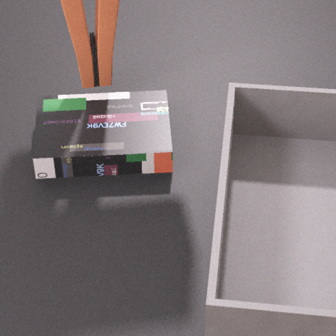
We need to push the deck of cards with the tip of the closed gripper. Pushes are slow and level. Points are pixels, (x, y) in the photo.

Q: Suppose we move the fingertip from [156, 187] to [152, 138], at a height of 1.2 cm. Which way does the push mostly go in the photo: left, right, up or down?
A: up

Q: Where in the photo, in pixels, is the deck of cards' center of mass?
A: [103, 133]

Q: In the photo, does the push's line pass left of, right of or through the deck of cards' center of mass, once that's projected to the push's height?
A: Right of it

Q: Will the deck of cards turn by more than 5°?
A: Yes.
